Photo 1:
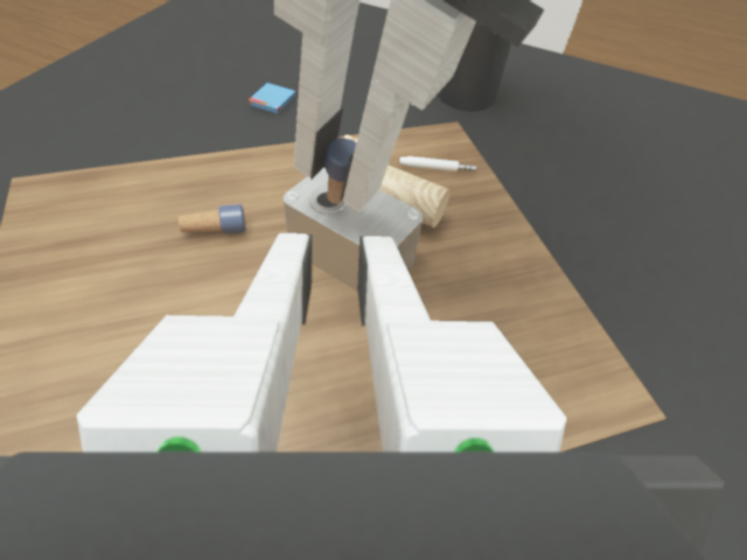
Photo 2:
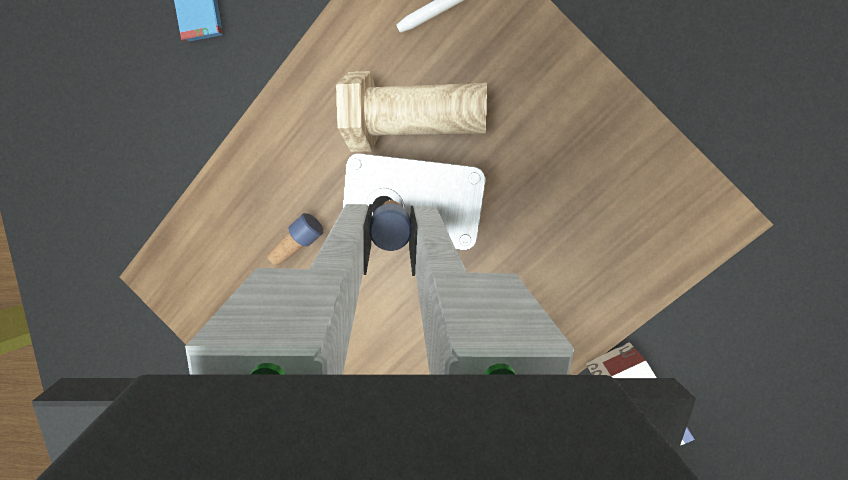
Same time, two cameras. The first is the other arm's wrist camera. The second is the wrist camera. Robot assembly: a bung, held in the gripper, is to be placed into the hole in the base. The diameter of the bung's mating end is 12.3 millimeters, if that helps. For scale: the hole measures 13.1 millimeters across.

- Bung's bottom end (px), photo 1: (335, 195)
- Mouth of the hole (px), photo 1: (328, 199)
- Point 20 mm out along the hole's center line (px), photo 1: (328, 170)
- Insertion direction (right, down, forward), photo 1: [-0.06, 0.63, 0.78]
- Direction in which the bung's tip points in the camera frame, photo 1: [-0.19, 0.41, 0.89]
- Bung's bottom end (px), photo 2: (391, 209)
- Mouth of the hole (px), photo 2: (384, 208)
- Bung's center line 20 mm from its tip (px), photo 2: (390, 220)
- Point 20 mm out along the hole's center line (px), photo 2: (372, 211)
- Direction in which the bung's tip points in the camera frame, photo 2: [-0.06, -0.31, 0.95]
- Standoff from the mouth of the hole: 5 mm
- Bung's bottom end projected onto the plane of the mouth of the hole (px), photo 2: (393, 209)
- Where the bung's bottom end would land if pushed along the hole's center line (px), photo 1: (335, 202)
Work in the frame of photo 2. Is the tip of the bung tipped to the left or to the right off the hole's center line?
Left
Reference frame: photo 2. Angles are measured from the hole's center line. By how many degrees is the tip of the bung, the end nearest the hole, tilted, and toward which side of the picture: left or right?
13.2° to the left
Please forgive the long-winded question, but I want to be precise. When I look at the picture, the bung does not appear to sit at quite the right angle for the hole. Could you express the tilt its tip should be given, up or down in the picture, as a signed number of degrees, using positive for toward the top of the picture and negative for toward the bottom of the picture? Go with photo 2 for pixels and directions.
-8.7°
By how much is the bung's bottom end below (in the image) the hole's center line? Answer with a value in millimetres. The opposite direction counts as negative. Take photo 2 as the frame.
0
